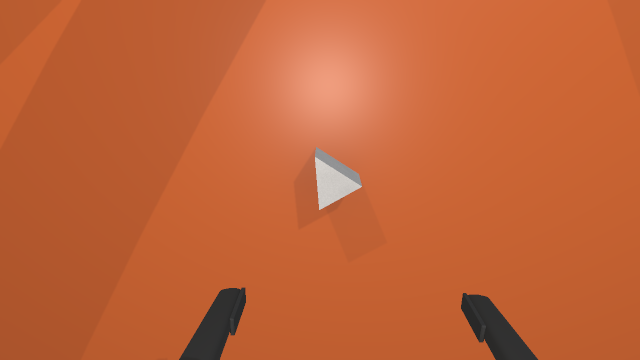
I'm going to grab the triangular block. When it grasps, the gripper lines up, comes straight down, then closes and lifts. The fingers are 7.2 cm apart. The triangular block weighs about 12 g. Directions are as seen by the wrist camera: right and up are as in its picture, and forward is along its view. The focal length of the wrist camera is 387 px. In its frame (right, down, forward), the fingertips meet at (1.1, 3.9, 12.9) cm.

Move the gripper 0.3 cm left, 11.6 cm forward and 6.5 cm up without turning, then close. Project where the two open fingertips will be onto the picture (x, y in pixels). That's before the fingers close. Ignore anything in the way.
(276, 138) and (390, 141)

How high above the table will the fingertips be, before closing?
1.0 cm

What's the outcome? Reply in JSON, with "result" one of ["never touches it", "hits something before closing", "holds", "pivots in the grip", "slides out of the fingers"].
{"result": "never touches it"}

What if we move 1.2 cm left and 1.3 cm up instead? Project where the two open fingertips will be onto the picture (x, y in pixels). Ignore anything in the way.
(209, 255) and (424, 261)

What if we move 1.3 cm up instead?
(245, 255) and (461, 260)
